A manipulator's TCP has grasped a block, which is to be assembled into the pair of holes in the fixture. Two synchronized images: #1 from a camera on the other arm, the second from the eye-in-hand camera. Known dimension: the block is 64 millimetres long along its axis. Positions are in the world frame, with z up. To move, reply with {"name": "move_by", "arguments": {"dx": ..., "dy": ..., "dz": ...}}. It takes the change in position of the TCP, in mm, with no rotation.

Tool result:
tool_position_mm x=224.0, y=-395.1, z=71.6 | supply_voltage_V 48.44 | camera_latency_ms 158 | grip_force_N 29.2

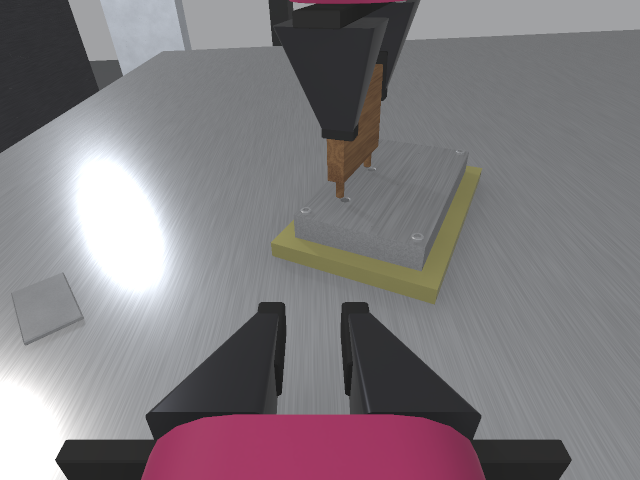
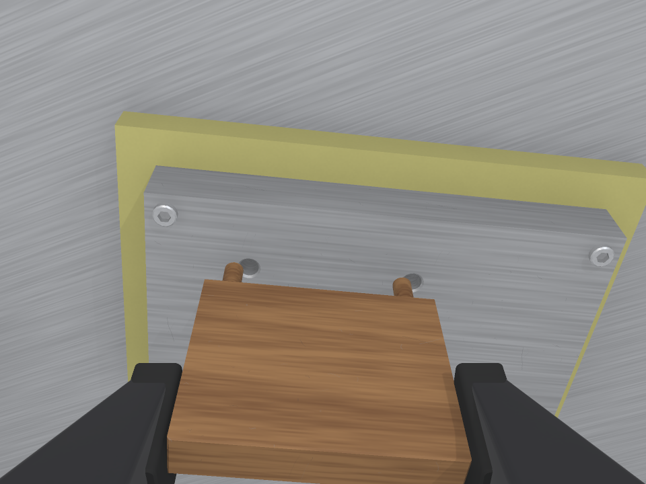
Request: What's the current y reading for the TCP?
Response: -395.1
